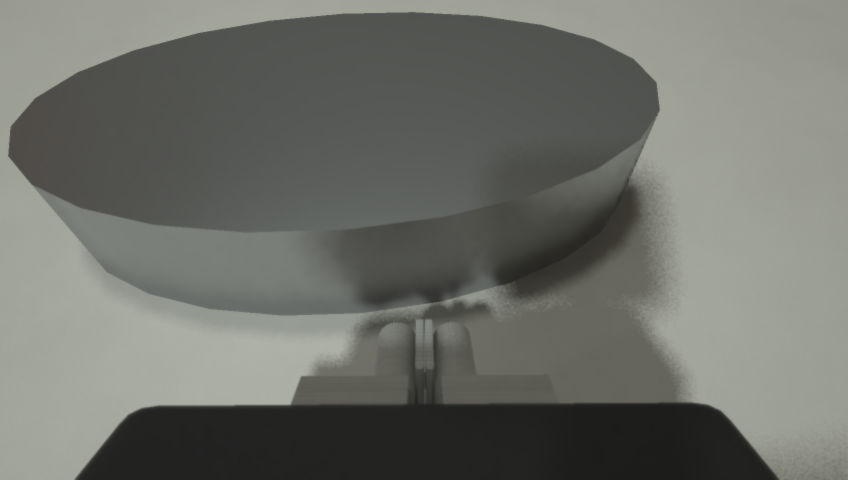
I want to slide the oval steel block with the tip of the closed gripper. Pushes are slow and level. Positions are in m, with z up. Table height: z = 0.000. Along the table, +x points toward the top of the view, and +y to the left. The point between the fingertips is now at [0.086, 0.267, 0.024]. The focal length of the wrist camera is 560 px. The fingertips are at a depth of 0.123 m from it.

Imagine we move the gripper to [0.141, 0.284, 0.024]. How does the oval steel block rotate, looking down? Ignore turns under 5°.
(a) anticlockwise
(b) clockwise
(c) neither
c
